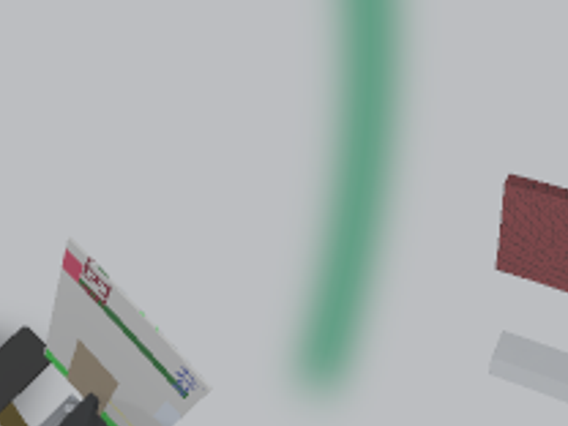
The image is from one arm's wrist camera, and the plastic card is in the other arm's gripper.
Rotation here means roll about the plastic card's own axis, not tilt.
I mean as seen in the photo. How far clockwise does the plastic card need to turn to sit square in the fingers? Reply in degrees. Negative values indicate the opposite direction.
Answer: -5.0

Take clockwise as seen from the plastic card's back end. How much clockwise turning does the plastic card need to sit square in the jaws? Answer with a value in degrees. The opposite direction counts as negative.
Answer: 5.0

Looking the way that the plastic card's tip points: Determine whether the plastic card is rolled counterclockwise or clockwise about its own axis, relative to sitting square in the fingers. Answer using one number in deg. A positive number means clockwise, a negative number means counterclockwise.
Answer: -5.0
